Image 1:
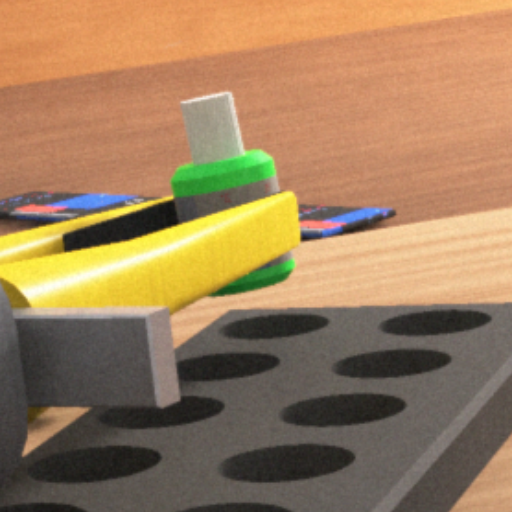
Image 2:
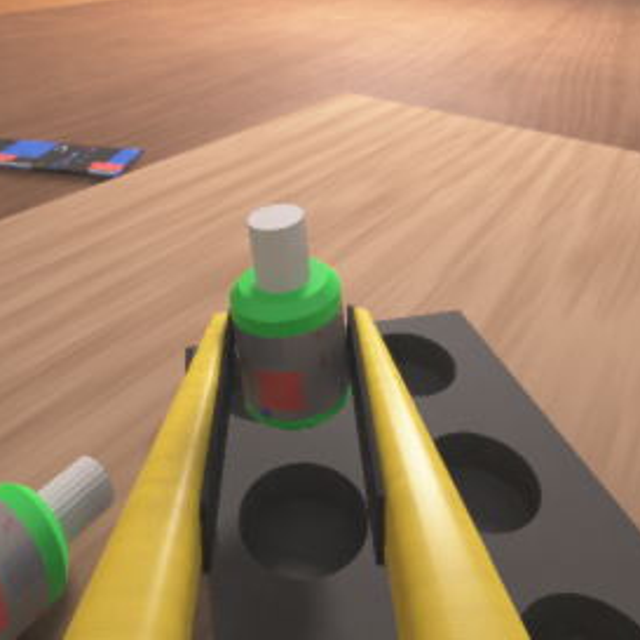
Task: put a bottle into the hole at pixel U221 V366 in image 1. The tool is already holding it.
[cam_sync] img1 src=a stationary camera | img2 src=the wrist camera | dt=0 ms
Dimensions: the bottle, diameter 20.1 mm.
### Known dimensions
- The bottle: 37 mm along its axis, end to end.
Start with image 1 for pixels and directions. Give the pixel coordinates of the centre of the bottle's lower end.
[246, 286]
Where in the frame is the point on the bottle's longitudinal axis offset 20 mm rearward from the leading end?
[224, 185]
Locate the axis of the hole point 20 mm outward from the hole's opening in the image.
[210, 263]
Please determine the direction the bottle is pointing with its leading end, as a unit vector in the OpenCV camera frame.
[0.21, 0.96, 0.17]
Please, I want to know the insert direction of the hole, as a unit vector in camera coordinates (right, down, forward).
[0.09, 0.97, 0.24]
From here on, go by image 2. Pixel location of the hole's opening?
[303, 515]
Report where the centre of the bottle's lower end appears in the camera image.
[299, 397]
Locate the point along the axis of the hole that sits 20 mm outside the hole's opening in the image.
[307, 416]
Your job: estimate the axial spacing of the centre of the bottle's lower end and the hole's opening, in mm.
12.5
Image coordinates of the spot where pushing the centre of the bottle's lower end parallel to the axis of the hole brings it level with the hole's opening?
[297, 453]
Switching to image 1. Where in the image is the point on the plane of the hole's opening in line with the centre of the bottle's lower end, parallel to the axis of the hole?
[252, 349]
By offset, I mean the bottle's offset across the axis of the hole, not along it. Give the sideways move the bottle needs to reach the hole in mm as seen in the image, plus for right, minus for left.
-6.4 mm
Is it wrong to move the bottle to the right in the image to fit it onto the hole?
Yes
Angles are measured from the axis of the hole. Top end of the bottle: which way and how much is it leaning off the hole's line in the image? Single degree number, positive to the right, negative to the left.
-7°
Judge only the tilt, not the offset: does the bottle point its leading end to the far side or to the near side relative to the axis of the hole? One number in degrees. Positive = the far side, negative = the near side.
-4
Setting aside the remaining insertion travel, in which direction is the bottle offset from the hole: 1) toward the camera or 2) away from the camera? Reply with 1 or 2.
2
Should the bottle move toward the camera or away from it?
toward
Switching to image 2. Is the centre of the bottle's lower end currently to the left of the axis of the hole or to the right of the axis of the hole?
Left
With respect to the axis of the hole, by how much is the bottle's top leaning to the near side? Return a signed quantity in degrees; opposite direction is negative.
0
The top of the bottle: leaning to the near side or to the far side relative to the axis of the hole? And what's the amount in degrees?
0°
